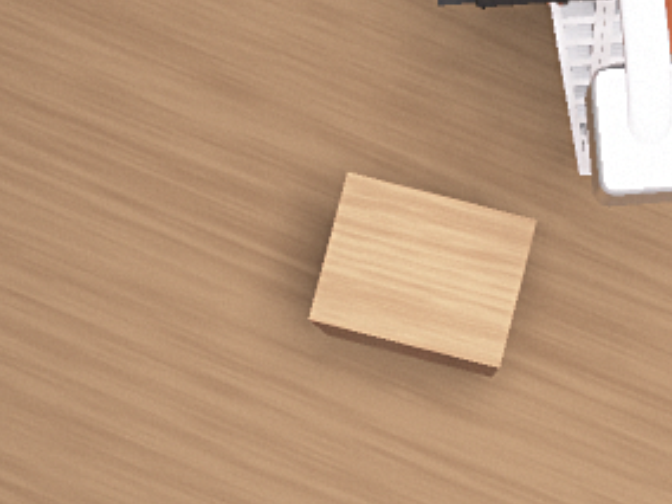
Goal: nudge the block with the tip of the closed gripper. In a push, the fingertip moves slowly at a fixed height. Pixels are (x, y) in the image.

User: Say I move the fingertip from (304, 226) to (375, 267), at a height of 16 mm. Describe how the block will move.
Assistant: It slides along with almost no turn.
